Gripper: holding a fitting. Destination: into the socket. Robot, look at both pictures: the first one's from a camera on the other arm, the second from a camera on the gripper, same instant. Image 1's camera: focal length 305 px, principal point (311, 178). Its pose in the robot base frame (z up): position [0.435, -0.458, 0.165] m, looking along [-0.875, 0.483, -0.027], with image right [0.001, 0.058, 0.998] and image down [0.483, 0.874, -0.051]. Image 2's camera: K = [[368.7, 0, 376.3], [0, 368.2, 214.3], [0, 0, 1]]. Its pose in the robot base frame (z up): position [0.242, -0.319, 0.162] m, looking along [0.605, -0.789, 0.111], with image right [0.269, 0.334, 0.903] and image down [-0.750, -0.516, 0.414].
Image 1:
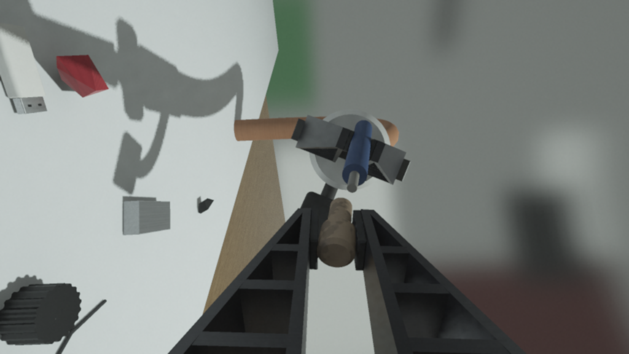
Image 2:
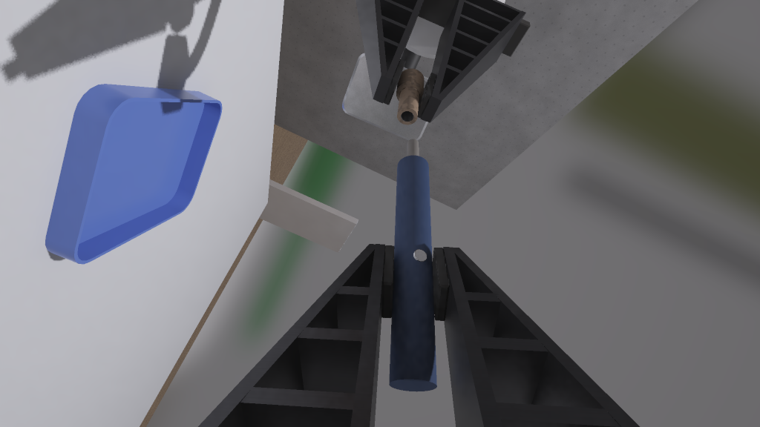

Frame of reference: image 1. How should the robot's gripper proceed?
Tilt the fitting's back end 3° left, pivoting on its tip. Move the fitting 3.1 mm left. Then push it straight in.
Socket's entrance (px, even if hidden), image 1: (341, 206)
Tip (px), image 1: (352, 188)
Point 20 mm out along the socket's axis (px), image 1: (344, 179)
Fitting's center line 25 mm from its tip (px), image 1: (357, 162)
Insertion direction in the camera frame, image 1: [-0.15, 0.45, -0.88]
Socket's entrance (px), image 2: (407, 116)
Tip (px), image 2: (412, 143)
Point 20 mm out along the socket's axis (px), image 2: (403, 154)
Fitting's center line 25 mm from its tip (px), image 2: (412, 199)
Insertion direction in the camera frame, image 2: [0.12, -0.78, 0.61]
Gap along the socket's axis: 12.6 mm
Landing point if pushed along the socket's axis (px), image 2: (415, 119)
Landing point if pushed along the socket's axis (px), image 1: (350, 206)
